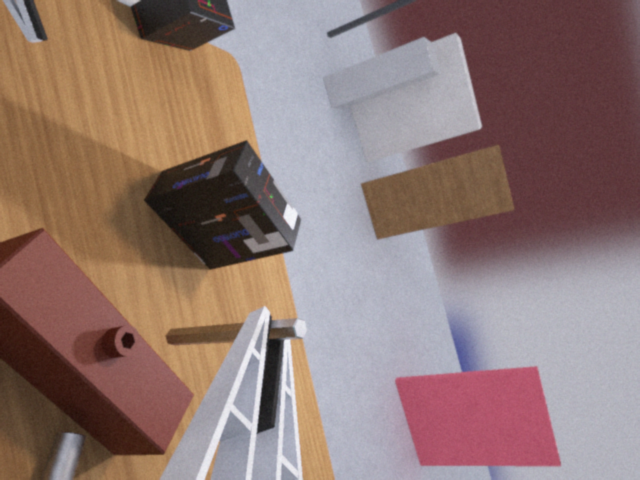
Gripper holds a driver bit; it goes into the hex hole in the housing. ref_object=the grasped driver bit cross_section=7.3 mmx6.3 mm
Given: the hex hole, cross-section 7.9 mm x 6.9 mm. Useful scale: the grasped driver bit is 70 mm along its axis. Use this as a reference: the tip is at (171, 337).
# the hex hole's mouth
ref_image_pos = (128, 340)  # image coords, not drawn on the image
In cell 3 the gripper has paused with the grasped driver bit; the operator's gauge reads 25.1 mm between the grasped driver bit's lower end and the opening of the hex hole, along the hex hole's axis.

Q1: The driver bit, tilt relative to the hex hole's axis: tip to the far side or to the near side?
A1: Far side
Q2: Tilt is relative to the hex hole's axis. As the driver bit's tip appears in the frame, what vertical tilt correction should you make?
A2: Tip tilted down
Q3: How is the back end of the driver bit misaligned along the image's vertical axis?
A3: Tilted down
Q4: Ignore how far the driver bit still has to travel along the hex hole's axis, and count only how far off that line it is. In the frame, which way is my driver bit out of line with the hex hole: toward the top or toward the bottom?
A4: bottom
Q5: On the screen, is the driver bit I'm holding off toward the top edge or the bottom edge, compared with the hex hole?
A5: bottom
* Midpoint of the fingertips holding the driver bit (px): (270, 325)
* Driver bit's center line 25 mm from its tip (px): (211, 334)
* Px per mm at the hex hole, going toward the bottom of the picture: 2.3
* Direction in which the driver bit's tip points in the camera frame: [-0.80, 0.16, 0.58]
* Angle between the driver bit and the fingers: 66°
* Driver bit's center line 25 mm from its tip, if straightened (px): (219, 329)
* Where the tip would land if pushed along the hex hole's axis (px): (129, 343)
